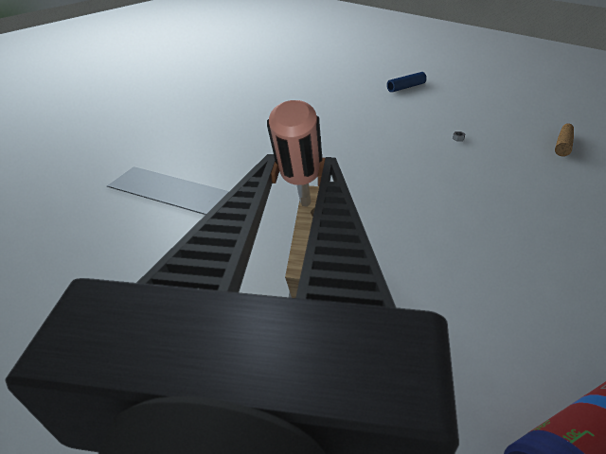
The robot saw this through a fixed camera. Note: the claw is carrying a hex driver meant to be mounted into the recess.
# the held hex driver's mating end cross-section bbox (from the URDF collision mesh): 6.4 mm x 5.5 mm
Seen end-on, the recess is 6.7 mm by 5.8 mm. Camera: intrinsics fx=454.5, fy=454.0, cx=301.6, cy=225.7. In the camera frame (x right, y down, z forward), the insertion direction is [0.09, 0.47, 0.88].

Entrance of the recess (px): (316, 212)
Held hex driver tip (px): (305, 202)
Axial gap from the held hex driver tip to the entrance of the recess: 0.2 mm
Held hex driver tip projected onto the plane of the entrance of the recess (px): (305, 202)
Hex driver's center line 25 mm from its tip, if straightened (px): (301, 177)
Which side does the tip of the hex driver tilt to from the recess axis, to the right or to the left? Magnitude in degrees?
0.0°
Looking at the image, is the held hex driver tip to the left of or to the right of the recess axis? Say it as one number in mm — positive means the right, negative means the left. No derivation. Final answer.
-5.1
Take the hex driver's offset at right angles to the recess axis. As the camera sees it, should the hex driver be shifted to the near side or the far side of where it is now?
the near side
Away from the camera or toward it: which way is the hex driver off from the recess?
away
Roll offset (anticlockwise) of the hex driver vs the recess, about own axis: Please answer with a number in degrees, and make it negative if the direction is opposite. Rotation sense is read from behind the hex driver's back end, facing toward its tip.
+1.7
